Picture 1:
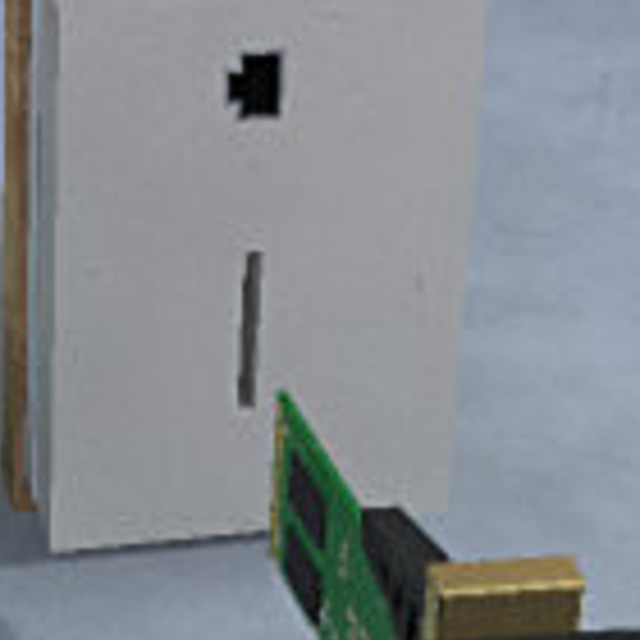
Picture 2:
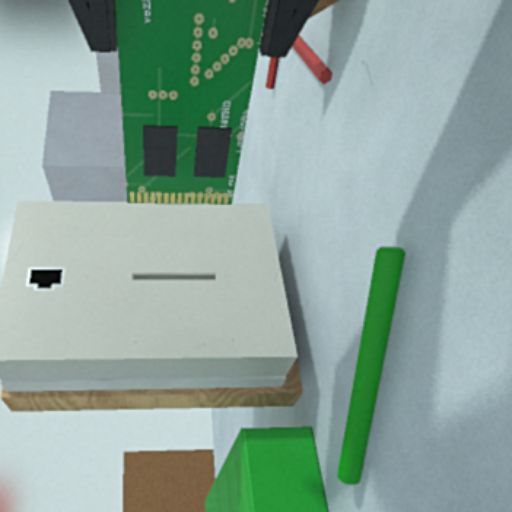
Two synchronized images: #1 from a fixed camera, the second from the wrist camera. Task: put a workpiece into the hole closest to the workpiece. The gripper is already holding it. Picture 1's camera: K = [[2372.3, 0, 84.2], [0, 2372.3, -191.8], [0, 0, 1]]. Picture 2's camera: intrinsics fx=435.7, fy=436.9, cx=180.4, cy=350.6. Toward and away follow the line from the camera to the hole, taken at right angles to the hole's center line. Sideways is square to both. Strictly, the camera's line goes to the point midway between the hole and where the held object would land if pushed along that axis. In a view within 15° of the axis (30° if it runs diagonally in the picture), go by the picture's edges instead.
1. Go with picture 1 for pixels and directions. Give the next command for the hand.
Tilt the workpiece's tail end 5° left and 2° toward the camera, pivoting on its tip. Move the workpiece 6 mm right and 3 mm away from the camera. Then guide it straight in.
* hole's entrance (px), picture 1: (248, 333)
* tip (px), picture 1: (276, 472)
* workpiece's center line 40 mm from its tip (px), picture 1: (367, 624)
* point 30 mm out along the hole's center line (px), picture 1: (292, 425)
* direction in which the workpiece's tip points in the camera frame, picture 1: [-0.27, -0.32, 0.91]
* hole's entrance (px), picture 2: (174, 276)
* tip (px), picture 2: (179, 202)
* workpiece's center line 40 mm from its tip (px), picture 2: (188, 53)
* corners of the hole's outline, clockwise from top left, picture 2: (133, 273), (215, 273), (216, 279), (133, 279)
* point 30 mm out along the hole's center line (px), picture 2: (178, 220)
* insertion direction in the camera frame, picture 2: [-0.05, 0.49, 0.87]
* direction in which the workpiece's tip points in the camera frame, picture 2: [-0.05, 0.56, 0.83]
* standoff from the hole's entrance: 43 mm
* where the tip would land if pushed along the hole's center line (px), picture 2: (174, 289)
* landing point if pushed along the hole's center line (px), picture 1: (214, 335)
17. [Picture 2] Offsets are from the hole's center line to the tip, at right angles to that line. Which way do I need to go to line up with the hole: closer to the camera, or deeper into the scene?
Deeper into the scene.
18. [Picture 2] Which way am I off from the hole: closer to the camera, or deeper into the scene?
Closer to the camera.
